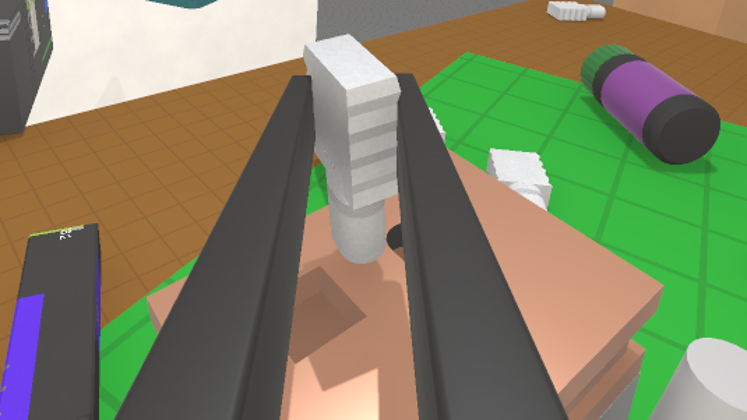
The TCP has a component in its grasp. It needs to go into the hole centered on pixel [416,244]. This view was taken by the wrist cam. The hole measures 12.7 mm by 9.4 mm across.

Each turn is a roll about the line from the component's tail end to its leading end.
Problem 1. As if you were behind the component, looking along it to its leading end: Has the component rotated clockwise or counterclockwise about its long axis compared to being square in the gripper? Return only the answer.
Counterclockwise
